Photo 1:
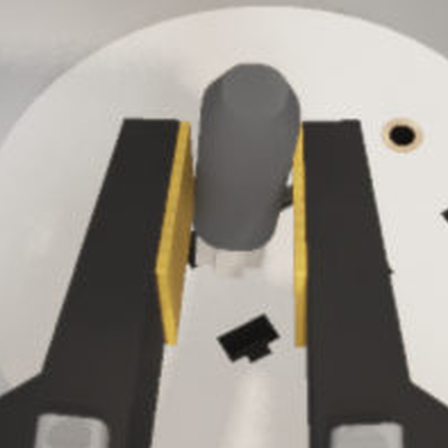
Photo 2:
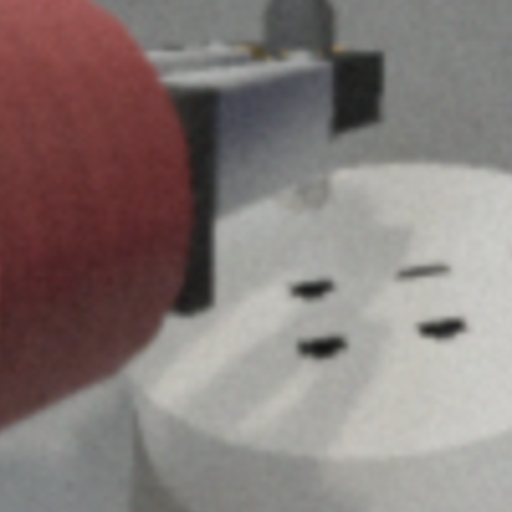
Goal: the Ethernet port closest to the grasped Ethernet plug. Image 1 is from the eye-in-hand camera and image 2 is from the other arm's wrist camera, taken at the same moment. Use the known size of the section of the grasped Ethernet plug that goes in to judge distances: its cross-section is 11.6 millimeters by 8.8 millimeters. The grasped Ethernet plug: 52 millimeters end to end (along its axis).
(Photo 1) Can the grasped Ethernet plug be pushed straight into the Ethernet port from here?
No. Swing the grasped Ethernet plug's rear end 7° left and 2° away from the camera, pivoting on its tip. Twist it 31° counterclockwise, as seen from its rear end. Move the grasped Ethernet plug 2 mm right and 3 mm towards the camera. Then push it straight in.
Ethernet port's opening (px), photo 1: (248, 337)
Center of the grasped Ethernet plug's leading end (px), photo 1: (228, 251)
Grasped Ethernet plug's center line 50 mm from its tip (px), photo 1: (253, 96)
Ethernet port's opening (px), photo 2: (322, 345)
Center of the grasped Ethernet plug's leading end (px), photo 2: (301, 200)
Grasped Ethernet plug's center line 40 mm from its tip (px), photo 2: (299, 38)
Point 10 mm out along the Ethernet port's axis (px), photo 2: (317, 311)
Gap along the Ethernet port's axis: 38 mm
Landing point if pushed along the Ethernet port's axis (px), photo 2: (319, 338)
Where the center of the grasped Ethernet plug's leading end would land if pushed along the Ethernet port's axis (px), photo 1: (239, 326)
